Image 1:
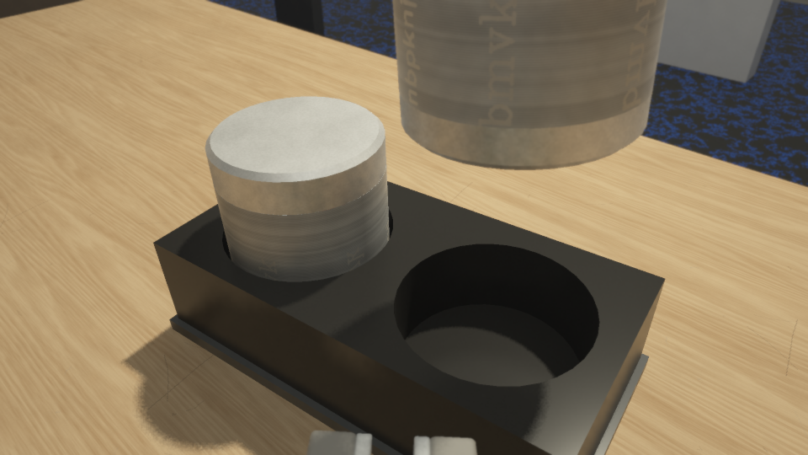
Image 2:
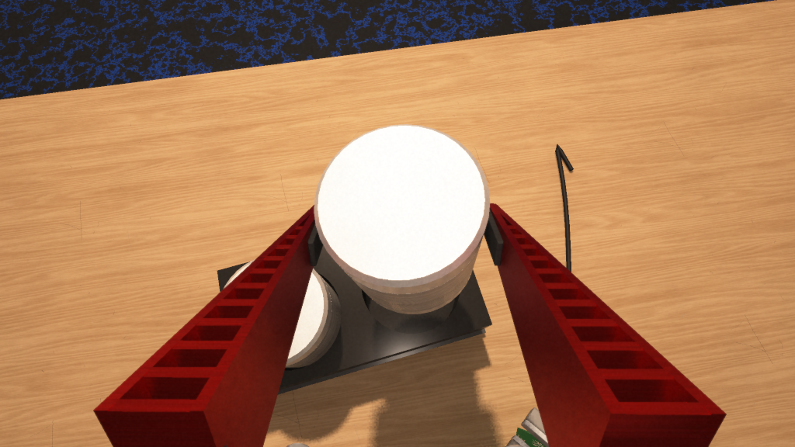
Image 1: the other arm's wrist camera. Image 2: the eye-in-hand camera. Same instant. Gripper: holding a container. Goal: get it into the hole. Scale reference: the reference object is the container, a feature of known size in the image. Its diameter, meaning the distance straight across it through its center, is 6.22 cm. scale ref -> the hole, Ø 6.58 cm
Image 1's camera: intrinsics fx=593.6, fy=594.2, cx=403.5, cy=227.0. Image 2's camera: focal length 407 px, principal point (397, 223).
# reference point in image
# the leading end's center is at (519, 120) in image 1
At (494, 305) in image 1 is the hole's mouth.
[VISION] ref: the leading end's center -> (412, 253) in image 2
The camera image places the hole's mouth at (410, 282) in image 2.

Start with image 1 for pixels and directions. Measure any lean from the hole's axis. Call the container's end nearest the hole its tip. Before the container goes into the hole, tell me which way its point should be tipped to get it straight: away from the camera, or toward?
Away
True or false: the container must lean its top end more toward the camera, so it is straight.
True
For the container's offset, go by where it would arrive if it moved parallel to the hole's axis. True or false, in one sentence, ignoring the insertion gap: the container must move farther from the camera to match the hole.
False, it must not move farther from the camera.
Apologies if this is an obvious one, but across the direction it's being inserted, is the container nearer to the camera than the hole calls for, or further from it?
further
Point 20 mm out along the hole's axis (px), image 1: (499, 257)
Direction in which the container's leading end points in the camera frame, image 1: [0.06, 0.85, 0.53]
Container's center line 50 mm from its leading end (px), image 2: (404, 219)
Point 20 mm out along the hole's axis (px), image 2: (411, 276)
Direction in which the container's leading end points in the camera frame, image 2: [0.10, 0.34, 0.94]
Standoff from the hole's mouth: 65 mm
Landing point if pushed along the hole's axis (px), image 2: (411, 279)
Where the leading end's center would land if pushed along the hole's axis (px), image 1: (500, 302)
